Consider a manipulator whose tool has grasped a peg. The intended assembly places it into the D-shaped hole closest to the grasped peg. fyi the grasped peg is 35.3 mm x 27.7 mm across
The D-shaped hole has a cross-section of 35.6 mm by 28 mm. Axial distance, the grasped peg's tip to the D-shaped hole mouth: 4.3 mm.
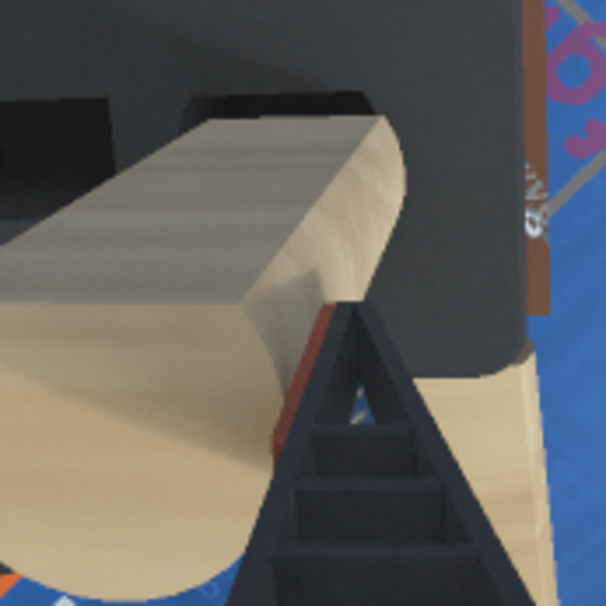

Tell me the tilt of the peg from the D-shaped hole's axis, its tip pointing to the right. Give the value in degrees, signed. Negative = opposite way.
+1

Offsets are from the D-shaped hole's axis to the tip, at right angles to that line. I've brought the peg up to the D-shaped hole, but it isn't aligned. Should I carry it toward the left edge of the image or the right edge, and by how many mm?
The left edge, 3.8 mm

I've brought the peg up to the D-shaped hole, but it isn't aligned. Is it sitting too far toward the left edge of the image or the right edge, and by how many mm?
The right edge, 3.8 mm

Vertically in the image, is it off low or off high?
Low

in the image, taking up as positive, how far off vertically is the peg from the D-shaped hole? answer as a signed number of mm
-3.1 mm

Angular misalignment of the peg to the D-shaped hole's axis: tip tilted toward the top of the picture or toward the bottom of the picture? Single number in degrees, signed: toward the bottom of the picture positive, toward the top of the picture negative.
+2

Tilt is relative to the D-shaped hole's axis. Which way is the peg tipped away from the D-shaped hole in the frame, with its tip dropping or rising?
dropping

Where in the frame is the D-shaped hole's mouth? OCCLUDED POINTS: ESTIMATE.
[279, 153]

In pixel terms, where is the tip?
[298, 177]

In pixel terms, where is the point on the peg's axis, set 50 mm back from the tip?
[227, 255]

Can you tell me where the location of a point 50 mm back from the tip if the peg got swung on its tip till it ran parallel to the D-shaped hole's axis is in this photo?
[238, 271]

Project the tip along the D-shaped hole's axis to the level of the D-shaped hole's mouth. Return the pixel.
[302, 171]
